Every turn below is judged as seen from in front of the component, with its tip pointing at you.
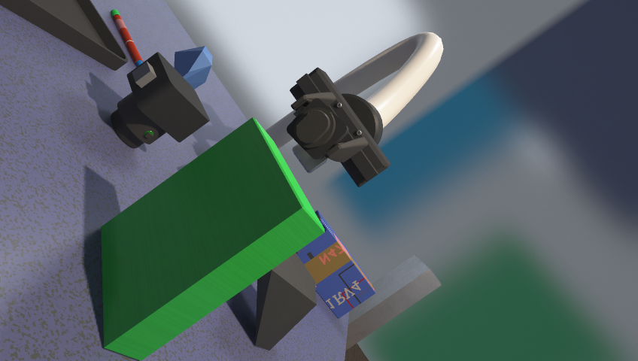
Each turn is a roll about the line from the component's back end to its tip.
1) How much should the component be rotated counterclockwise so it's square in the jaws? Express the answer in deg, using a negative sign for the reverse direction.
-9

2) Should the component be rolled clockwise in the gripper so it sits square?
yes

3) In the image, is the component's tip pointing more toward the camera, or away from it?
toward
